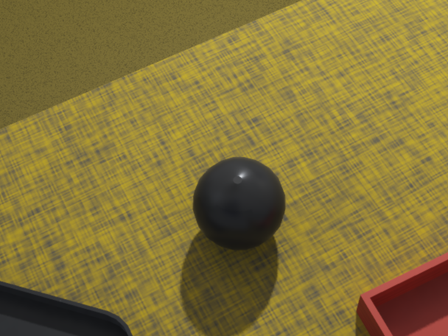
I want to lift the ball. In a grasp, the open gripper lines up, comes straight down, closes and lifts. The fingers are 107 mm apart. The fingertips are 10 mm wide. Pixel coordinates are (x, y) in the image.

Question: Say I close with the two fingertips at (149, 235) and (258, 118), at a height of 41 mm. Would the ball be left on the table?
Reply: Yes
